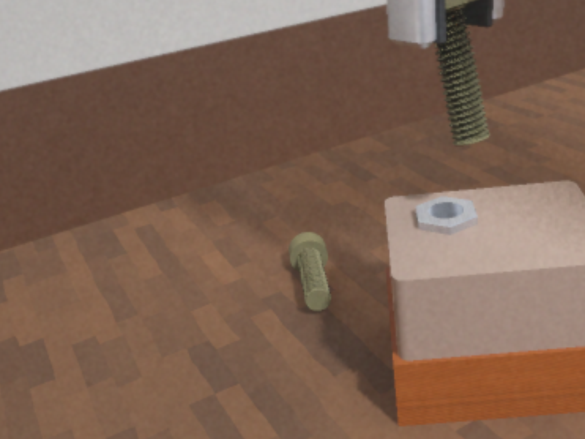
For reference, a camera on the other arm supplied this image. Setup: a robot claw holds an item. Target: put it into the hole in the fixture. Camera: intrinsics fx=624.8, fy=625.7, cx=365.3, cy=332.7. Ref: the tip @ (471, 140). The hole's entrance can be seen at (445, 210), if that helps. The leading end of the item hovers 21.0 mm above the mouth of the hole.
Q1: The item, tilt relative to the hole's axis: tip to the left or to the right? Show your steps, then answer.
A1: Tip at (471, 140)
30 mm back along its center line: (447, 16)
If it were straight, that would be at (472, 14)
The difference has a component of 24.9 px to the left
At about 4.28 px/mm, that's 24.9 / 4.28 = 5.8 mm
Its tail end leans asin(5.8 / 30) = 11° that way, so its tip points to the right
Final answer: right
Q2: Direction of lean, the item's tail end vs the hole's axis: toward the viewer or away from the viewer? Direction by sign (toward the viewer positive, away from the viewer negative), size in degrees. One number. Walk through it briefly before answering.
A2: If it were straight, the item would be seen about 69° from end-on
It's seen about 79° from end-on
Its tail end leans 79 - 69 = 10° away from the viewer, so its tip points toward the viewer
Final answer: -10
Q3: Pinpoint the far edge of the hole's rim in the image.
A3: (446, 202)
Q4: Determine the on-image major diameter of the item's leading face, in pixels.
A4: 37
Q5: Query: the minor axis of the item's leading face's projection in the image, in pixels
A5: 7
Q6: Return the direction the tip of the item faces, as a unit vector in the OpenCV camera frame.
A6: [0.26, 0.86, 0.43]
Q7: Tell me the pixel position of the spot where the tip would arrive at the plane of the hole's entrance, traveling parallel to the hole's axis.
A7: (470, 213)
